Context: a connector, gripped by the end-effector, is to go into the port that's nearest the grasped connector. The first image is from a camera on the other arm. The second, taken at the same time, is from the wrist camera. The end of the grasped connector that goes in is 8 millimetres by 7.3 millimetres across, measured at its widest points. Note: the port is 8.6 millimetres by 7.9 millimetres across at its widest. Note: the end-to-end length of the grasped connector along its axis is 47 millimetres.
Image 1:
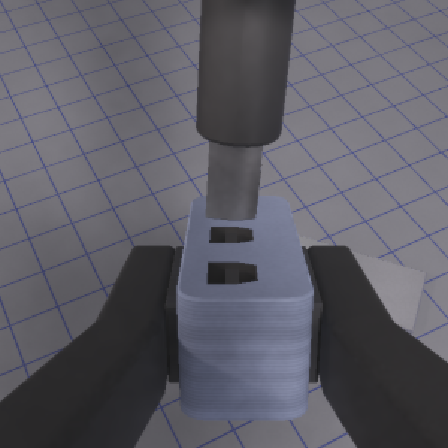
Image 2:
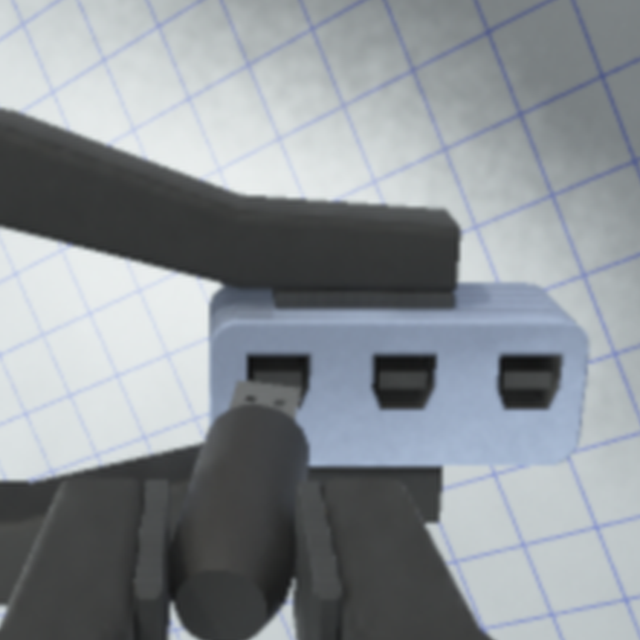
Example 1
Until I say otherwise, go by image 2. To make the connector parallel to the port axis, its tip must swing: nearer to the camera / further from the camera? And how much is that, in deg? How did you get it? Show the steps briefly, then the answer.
If it were straight, the connector would be seen about 20° from end-on
It's seen about 23° from end-on
Its back end leans 23 - 20 = 3° further from the camera, so its tip points nearer to the camera
=> further, 3°

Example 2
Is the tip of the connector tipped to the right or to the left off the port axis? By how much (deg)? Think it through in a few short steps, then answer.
Tip at (265, 410)
30 mm back along its center line: (240, 521)
If it were straight, that would be at (278, 506)
The difference has a component of 39.8 px to the left
At about 9.54 px/mm, that's 39.8 / 9.54 = 4.2 mm
Its back end leans asin(4.2 / 30) = 8° that way, so its tip points to the right
=> right, 8°

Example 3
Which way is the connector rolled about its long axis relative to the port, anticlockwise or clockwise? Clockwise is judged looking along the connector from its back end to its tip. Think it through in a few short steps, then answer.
Across its tip, its midline runs from (234, 406) to (297, 414)
Matched to the port, that would run from (234, 408) to (297, 411)
So it's rolled about 5° clockwise
=> clockwise

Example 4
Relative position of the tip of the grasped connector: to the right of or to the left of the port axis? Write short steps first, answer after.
Tip at (265, 410), port at (278, 381)
Gap along the axis ≈ 11.4 mm
Pushed straight in, it lands at (262, 382)
Its miss has a component of 15.8 px to the left
Scale that way ≈ 7.44 px/mm
Offset = 15.8 / 7.44 = 2.1 mm
=> left

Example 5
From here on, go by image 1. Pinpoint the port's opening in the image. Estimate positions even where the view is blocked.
(232, 272)

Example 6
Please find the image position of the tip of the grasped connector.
(232, 208)

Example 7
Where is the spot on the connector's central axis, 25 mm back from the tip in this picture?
(245, 38)

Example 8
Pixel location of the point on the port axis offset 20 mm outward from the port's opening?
(232, 148)

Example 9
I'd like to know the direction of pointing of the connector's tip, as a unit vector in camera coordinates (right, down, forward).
[-0.06, 0.88, 0.47]

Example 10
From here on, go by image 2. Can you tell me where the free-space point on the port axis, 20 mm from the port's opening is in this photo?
(286, 434)

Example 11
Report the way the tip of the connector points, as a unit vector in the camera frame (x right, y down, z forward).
[0.13, -0.42, 0.90]

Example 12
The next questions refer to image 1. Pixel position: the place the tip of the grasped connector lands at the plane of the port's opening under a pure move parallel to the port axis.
(232, 278)

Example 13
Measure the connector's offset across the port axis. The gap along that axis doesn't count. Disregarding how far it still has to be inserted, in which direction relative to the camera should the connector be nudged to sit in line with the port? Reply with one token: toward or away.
away

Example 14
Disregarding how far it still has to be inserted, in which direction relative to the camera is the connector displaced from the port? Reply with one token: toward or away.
toward
